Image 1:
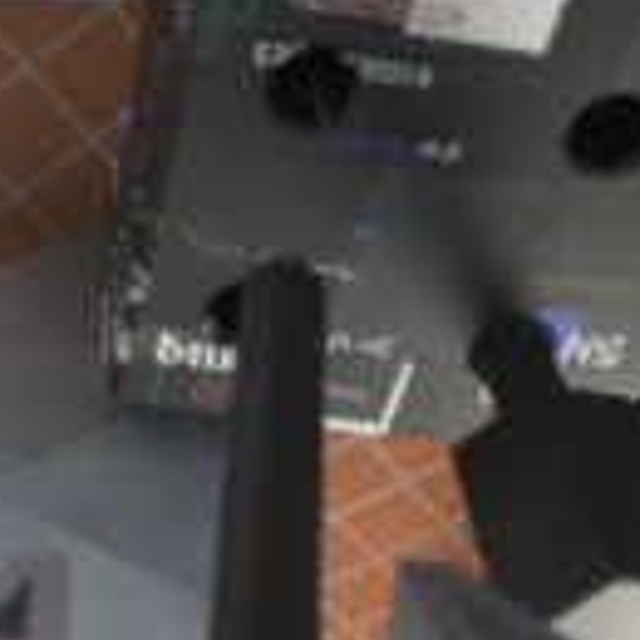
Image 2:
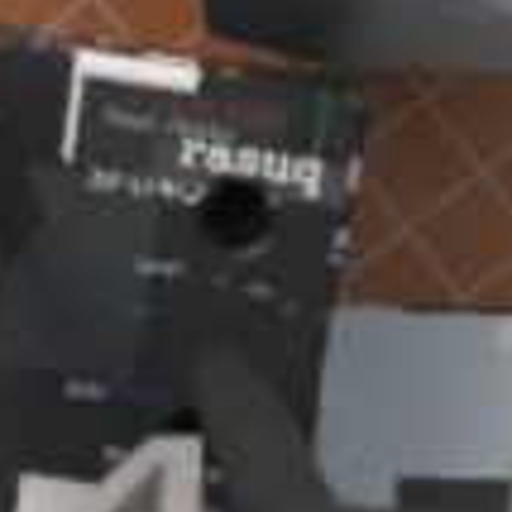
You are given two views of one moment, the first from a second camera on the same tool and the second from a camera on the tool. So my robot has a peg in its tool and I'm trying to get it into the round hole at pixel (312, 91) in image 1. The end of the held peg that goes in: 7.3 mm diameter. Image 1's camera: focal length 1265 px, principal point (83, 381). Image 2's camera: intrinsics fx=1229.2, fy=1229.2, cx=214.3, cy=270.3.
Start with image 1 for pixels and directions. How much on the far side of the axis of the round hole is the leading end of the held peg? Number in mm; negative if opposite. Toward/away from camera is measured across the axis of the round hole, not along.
10

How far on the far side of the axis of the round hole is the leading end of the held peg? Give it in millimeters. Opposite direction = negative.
10
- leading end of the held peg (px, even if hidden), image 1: (284, 286)
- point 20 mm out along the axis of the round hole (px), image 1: (344, 214)
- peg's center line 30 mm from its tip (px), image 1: (269, 545)
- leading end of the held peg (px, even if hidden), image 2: (225, 384)
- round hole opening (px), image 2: (199, 442)
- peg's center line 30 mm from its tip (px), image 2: (284, 504)
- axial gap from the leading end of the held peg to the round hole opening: 14 mm
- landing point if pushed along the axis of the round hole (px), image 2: (225, 344)
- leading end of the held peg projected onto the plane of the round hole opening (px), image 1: (268, 199)
